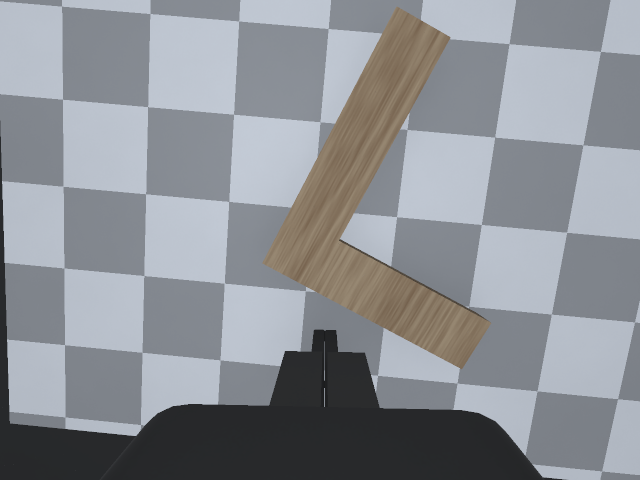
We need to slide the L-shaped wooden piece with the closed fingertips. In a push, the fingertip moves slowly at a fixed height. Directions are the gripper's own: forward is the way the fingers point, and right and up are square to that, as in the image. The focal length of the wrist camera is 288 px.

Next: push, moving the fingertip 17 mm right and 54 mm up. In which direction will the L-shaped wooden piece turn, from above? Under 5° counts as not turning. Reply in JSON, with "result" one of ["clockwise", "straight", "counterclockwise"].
{"result": "straight"}

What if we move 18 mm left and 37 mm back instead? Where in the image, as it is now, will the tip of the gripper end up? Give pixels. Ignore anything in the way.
[281, 389]

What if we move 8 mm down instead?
[324, 359]

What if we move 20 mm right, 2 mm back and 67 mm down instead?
[359, 463]
